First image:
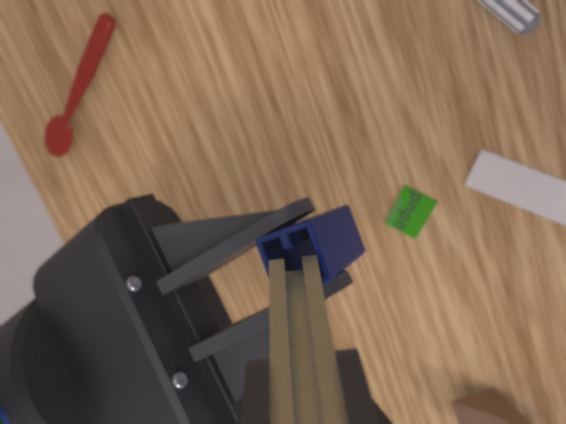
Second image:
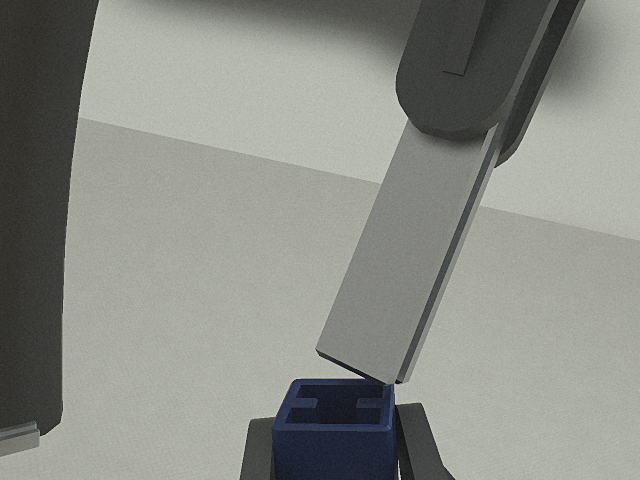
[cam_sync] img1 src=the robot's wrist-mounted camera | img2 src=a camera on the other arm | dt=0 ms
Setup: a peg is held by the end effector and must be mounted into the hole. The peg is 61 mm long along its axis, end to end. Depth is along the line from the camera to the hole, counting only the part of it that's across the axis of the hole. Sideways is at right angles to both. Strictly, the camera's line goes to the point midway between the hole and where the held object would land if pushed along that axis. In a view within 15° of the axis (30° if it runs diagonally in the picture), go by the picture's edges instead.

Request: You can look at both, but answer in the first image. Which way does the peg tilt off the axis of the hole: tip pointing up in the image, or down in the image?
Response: up

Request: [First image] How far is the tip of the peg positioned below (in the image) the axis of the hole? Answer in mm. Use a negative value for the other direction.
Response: 4.1

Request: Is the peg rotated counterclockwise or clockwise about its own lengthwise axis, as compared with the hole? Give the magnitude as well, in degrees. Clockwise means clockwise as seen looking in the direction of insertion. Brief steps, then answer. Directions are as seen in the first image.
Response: Across its tip, its midline runs from (274,279) to (315,274)
Matched to the hole, that would run from (276,284) to (313,269)
So it's rolled about 18° clockwise
=> clockwise, 18 deg

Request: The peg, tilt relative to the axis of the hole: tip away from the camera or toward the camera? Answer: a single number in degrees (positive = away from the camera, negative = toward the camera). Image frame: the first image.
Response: 11
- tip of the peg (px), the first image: (295,276)
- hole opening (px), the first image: (291,260)
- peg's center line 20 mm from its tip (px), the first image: (299,324)
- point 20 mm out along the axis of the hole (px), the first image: (259,278)
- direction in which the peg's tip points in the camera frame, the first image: [-0.03, -0.40, 0.92]
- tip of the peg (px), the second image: (361,370)
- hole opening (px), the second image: (336,400)
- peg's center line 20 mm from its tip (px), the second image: (410,247)
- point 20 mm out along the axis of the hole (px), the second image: (327,271)
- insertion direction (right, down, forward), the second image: [0.07, 0.98, 0.17]
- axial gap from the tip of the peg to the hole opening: 4.3 mm
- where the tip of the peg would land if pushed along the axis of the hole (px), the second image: (363,397)
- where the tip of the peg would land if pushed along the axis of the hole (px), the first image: (300,272)

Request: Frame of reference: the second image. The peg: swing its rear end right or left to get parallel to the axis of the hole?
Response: left
